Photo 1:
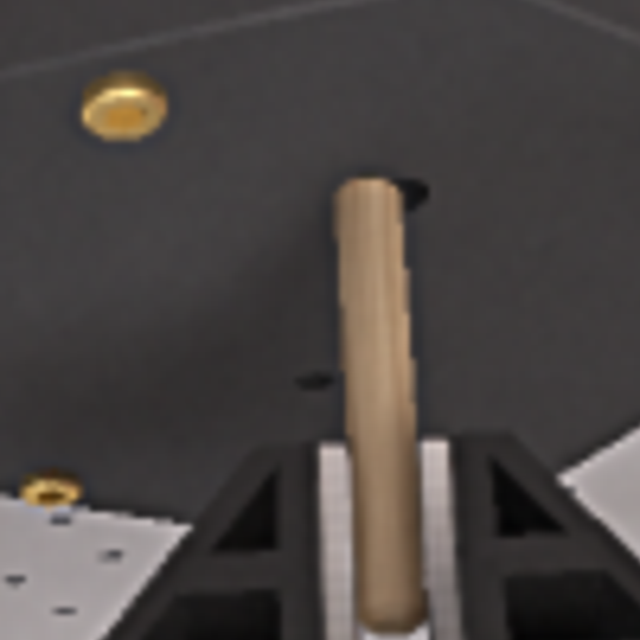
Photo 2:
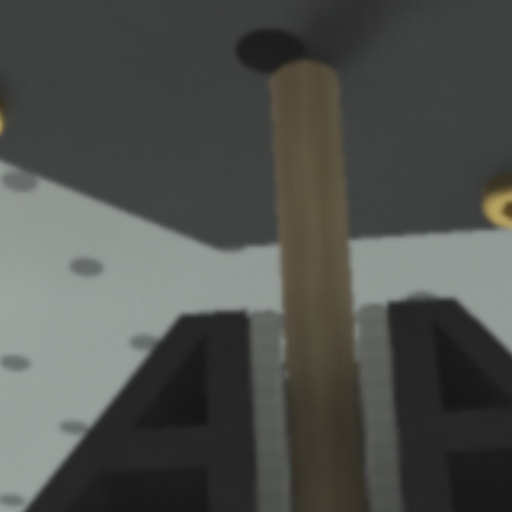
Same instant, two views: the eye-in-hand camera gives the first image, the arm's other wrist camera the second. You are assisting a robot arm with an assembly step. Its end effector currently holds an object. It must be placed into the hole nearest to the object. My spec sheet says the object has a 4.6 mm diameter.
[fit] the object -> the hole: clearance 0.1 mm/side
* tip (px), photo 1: (367, 189)
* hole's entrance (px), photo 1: (396, 196)
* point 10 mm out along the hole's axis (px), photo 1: (415, 315)
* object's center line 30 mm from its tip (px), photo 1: (390, 571)
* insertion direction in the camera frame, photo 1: [-0.13, -0.91, 0.39]
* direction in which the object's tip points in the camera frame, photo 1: [-0.05, -0.89, 0.44]
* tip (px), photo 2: (303, 72)
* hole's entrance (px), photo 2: (271, 51)
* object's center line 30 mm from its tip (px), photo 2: (328, 476)
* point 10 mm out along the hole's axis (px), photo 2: (265, 172)
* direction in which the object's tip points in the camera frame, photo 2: [-0.05, -0.89, 0.44]
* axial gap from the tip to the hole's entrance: 0.3 mm
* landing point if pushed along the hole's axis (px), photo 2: (304, 69)
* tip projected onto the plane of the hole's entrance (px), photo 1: (366, 186)
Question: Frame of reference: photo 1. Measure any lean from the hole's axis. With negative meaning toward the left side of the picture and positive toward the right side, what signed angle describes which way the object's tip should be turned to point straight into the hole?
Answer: -4.0°
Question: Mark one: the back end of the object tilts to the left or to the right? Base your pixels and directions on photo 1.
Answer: left
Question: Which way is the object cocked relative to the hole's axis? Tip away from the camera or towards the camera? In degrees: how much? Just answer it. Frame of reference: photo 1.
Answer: away, 3.8°
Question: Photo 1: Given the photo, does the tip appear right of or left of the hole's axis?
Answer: left
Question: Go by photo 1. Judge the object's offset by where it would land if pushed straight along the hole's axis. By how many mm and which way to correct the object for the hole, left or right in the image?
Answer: 2.0 mm right
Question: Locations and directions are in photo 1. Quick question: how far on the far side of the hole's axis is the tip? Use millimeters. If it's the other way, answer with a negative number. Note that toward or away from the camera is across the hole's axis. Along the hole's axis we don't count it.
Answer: -2.0
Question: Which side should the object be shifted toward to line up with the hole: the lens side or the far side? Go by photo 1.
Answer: the far side
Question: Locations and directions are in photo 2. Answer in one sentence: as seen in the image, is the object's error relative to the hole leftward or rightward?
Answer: Its error is rightward.
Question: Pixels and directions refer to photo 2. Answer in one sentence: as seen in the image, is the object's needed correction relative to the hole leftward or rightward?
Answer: Its needed correction is leftward.
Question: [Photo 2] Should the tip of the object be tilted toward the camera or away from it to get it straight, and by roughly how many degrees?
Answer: Away from the camera, 3.2°
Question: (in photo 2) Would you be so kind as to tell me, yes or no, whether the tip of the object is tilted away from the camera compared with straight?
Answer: No
